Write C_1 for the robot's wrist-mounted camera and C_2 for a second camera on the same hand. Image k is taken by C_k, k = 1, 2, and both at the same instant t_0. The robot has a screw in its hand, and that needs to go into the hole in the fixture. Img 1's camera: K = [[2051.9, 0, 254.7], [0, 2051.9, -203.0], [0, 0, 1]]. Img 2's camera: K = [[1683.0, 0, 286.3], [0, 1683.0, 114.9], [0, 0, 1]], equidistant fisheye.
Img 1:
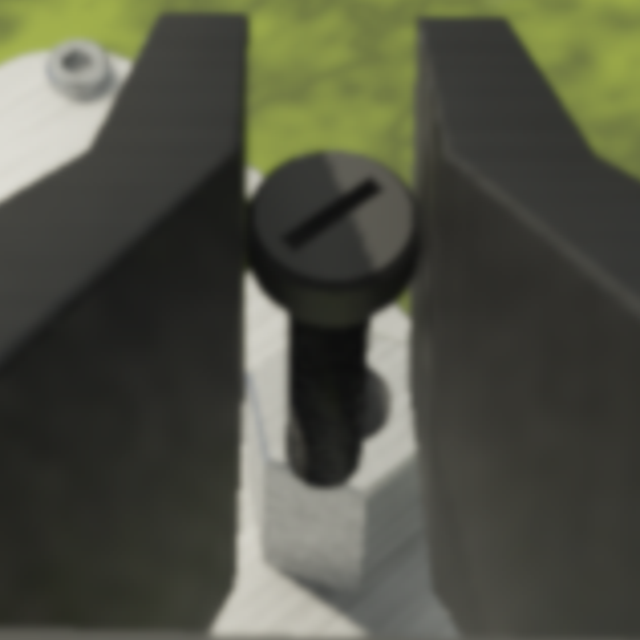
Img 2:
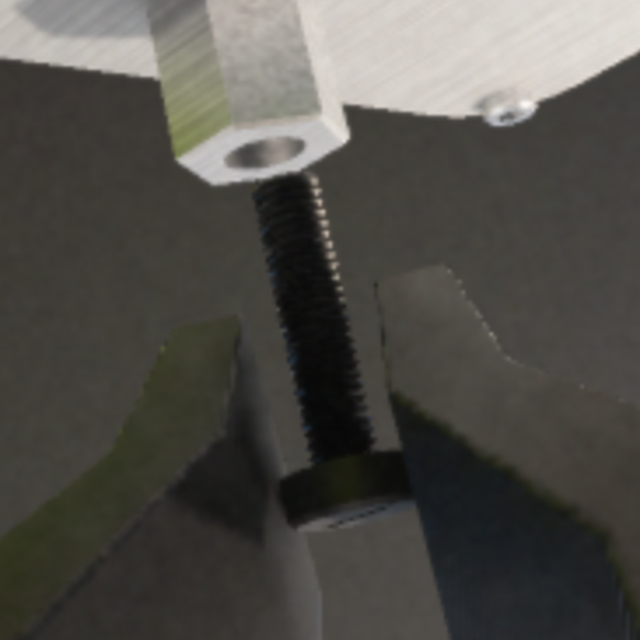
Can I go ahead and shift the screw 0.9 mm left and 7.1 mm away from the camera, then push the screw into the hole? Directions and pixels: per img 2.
Yes. It's already straight, so go ahead.
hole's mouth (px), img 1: [344, 401]
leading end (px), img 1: [323, 455]
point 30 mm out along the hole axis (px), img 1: [358, 106]
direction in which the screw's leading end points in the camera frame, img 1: [0.00, 0.75, 0.66]
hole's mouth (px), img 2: [264, 153]
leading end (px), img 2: [283, 183]
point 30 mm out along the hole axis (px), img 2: [348, 538]
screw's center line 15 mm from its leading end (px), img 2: [328, 384]
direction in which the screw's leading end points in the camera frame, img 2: [-0.20, -0.91, 0.35]
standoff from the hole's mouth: 5.0 mm
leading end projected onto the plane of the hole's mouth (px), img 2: [269, 119]
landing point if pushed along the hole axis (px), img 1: [321, 498]
